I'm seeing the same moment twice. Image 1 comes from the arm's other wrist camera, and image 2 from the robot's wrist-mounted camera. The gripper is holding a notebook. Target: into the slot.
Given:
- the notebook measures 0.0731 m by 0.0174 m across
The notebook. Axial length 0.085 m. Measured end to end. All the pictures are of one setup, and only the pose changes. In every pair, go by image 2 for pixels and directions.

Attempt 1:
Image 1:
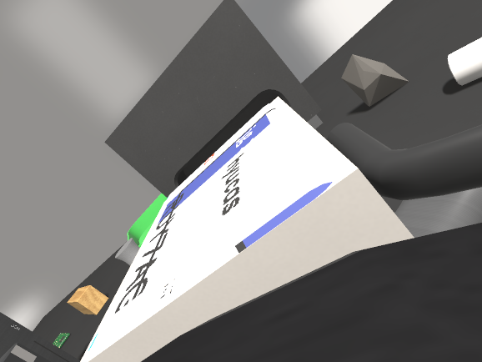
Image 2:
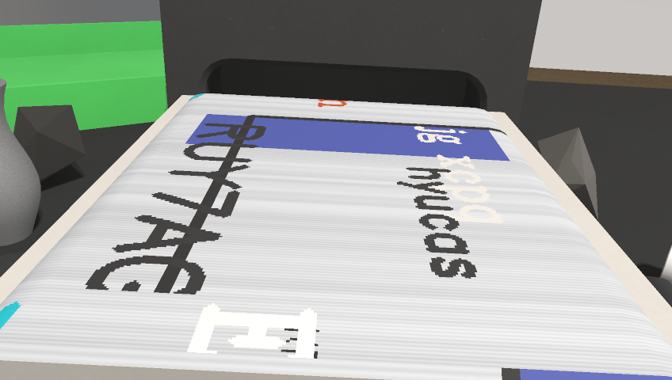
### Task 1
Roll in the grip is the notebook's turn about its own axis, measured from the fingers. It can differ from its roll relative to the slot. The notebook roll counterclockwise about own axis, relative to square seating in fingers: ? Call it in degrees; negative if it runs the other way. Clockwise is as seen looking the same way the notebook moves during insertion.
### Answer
-1.0

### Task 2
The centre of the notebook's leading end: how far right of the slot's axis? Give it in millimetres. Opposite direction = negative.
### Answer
-0.6

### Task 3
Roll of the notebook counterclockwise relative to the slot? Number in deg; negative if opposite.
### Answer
0.0

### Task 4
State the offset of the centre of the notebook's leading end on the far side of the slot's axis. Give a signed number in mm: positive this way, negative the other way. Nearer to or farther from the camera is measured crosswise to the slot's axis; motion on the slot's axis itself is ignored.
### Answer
0.0
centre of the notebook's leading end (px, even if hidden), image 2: [339, 136]
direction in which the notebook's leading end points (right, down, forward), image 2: [0.01, -0.42, 0.91]

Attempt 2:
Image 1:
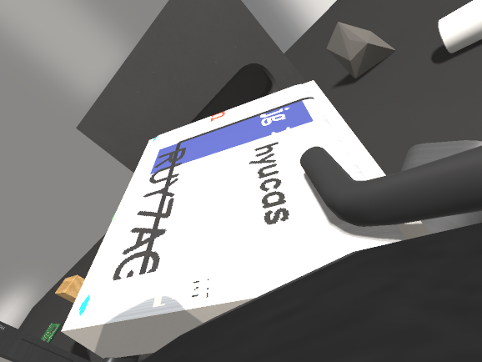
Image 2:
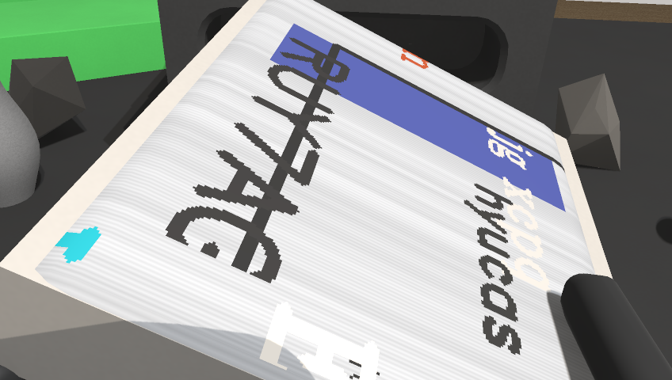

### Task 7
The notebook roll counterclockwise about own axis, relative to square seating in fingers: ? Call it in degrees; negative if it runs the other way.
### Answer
-23.9

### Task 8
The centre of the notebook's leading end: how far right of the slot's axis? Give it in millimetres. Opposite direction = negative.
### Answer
+11.1

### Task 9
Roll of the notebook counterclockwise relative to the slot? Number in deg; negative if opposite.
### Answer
-24.2

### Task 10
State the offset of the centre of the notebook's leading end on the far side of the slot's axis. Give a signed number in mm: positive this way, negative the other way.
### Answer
+2.1
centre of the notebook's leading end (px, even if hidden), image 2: [403, 90]
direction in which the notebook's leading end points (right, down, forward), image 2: [0.16, -0.57, 0.80]

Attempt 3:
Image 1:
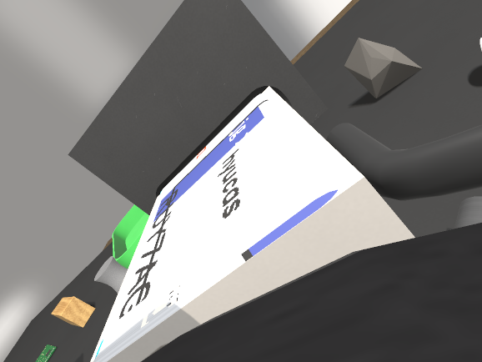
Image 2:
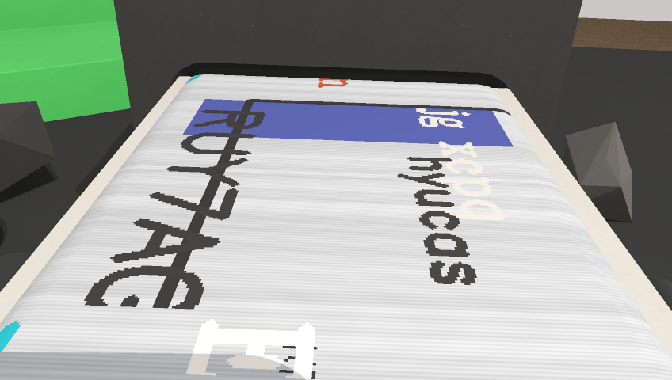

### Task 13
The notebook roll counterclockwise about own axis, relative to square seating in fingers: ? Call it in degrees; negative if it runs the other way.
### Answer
0.0

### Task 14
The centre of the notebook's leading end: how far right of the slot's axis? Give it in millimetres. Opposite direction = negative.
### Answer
0.0

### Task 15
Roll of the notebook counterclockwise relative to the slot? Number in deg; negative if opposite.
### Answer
0.0

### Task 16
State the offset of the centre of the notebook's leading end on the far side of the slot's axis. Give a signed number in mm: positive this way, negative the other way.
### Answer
0.0
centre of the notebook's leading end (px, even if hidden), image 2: [340, 115]
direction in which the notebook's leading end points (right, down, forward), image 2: [0.02, -0.49, 0.87]
